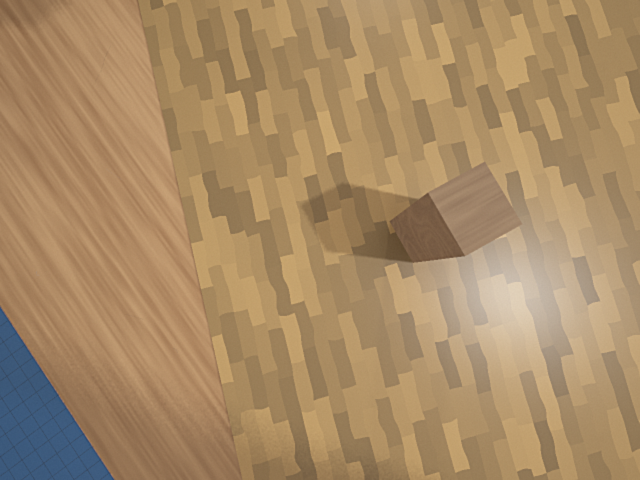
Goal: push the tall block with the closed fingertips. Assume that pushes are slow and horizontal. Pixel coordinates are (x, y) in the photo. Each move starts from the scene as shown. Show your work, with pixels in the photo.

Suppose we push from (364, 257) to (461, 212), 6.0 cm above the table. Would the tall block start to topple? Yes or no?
Center of mass: (441, 222)
The push is 6.0 cm up, and the edge of the base is 1.3 cm past the center of mass.
Tipping takes table friction over about 0.2, and most tables have more.
Answer: Yes

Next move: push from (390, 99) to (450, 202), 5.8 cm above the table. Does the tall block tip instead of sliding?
Center of mass: (441, 222)
The push is 5.8 cm up, and the edge of the base is 1.4 cm past the center of mass.
Tipping takes table friction over about 0.2, and most tables have more.
Answer: Yes.
